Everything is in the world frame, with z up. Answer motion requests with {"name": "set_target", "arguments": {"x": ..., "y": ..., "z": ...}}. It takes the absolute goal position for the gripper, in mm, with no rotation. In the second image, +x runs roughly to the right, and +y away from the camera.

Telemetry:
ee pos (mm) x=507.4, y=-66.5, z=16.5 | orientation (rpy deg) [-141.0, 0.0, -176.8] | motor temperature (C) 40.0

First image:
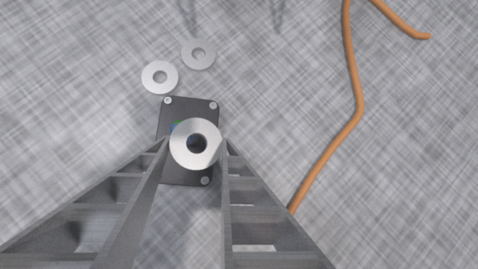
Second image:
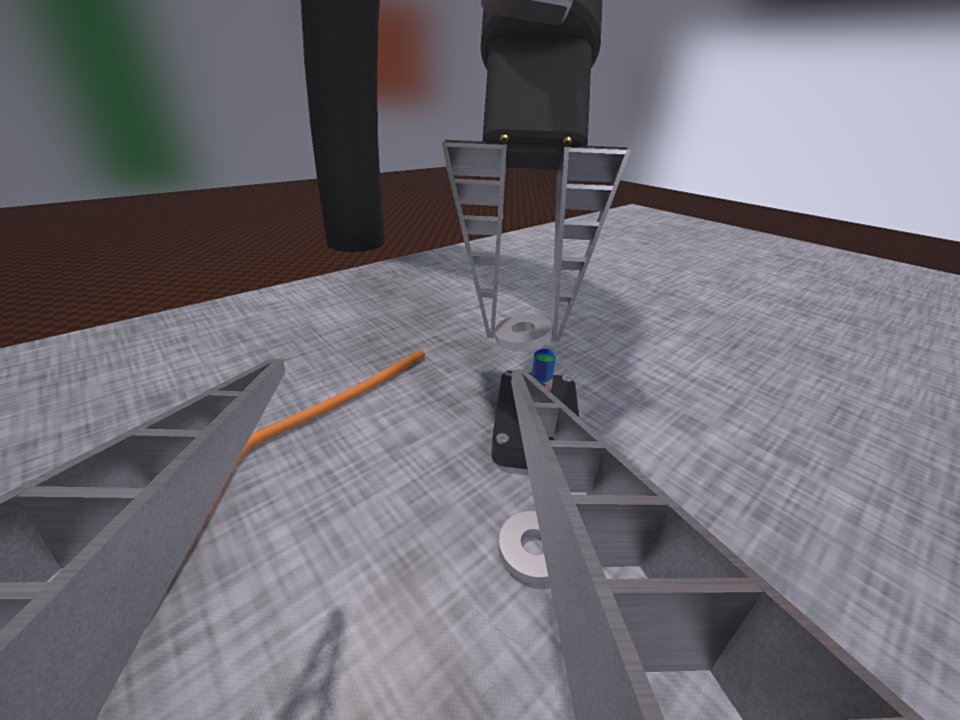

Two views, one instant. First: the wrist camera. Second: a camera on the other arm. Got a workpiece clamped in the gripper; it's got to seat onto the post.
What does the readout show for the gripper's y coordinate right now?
-66.5 mm
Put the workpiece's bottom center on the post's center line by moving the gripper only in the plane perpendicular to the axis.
{"name": "set_target", "arguments": {"x": 519.3, "y": -76.0, "z": 16.5}}
